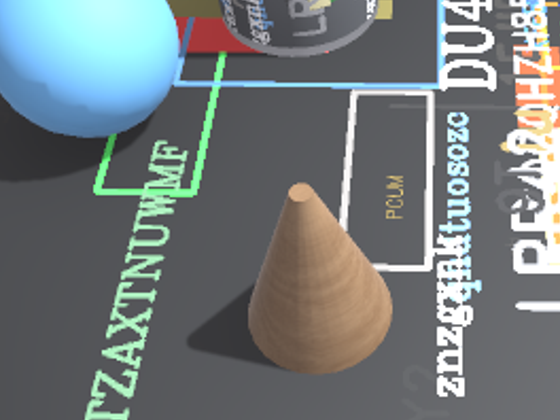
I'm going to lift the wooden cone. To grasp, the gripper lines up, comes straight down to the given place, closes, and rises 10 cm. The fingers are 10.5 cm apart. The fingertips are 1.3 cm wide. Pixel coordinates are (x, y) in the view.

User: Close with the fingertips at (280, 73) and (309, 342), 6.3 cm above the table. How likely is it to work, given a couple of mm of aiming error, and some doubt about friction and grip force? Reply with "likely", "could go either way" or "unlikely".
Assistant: likely
